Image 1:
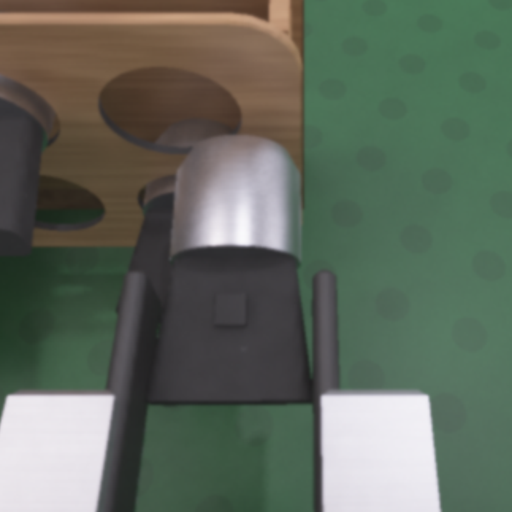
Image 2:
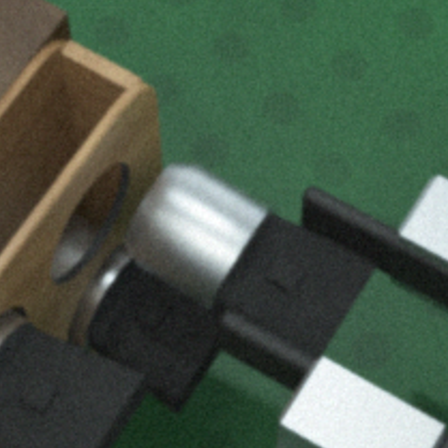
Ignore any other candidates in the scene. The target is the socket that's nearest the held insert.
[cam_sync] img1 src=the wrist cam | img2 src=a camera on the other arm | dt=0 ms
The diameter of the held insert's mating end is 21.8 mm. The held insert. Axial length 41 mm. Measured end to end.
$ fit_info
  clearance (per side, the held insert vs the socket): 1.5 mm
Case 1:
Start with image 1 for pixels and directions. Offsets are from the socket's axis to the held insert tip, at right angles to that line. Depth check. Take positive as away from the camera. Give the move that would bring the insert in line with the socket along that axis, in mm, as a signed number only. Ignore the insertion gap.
-4.5
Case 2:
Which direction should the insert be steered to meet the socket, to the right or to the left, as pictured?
It should be steered to the left.
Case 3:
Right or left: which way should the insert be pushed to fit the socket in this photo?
It should be pushed to the left.
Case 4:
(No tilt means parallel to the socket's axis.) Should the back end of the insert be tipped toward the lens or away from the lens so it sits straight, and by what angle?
Toward the lens, 8°
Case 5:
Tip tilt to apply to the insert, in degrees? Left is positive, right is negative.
-2°
